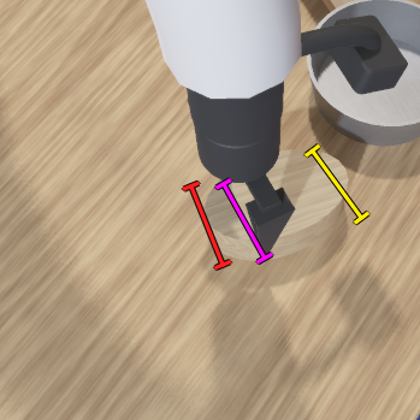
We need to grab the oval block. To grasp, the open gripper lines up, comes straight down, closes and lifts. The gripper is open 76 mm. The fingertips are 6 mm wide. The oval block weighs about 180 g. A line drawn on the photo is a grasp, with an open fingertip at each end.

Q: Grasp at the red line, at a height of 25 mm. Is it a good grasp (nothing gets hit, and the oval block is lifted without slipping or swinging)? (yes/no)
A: no
